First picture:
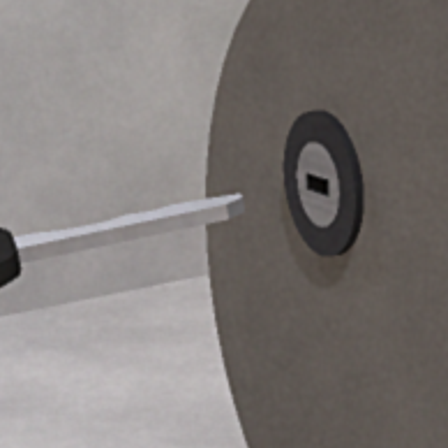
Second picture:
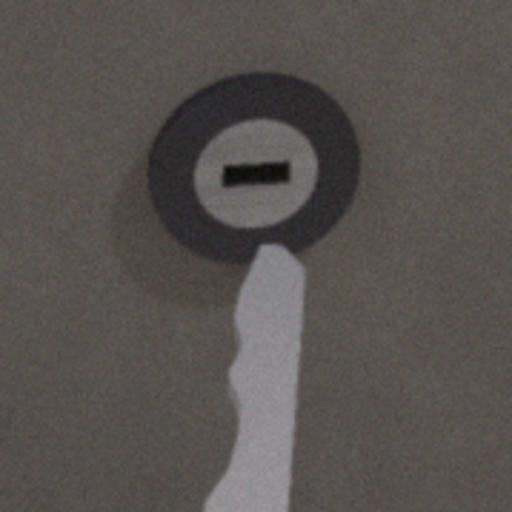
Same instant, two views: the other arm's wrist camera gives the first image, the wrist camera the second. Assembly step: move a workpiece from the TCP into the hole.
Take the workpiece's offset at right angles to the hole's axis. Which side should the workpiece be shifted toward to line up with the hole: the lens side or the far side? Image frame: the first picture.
the lens side
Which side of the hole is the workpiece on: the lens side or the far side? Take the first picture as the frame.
the far side
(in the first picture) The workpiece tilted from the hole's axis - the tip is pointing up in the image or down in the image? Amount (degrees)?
3 degrees up
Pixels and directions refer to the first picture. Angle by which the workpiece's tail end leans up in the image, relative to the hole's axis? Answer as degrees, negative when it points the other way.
-3
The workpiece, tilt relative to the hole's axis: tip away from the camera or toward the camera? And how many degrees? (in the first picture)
14 degrees toward
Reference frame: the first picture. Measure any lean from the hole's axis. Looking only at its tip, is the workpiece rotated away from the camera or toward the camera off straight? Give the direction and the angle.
Toward the camera, 14°
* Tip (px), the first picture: (242, 202)
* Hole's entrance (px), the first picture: (317, 184)
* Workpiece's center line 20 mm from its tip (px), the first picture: (108, 231)
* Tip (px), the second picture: (271, 254)
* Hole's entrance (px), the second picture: (256, 174)
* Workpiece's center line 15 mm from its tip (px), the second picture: (259, 371)
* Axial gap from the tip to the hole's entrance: 12 mm
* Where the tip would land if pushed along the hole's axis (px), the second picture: (251, 182)
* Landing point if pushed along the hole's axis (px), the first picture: (316, 190)
